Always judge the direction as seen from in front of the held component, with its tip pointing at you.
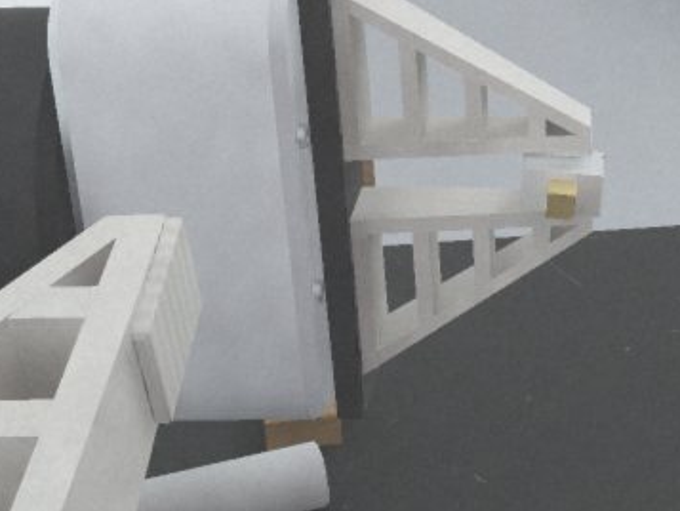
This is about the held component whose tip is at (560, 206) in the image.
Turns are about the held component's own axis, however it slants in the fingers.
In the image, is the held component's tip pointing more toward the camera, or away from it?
toward
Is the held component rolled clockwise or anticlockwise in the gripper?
clockwise
